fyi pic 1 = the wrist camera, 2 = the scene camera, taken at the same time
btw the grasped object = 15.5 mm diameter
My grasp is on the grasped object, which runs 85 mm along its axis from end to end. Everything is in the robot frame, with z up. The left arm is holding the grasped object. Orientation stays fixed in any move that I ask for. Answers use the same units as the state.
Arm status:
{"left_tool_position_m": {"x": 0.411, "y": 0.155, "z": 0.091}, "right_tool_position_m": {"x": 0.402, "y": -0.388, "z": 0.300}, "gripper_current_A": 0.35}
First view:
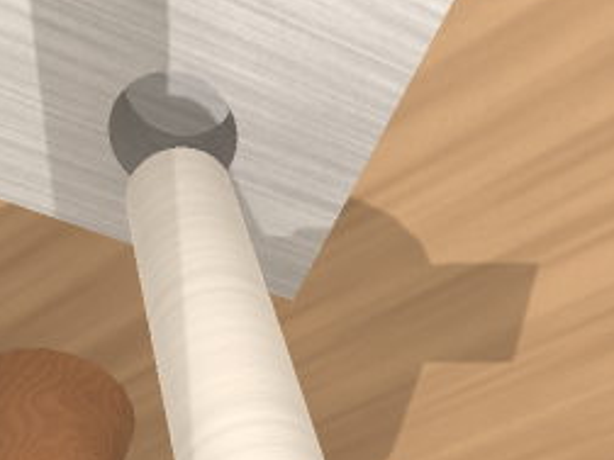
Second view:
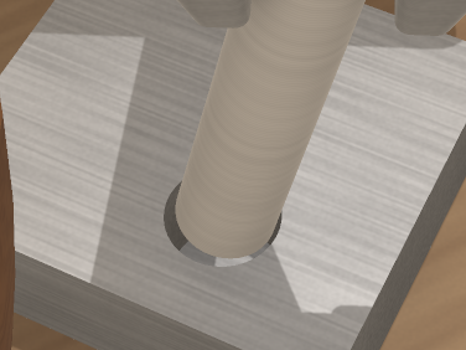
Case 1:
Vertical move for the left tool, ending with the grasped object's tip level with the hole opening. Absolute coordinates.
{"x": 0.411, "y": 0.155, "z": 0.083}
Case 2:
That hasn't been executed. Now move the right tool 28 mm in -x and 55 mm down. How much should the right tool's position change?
{"x": -0.028, "y": 0.000, "z": -0.055}
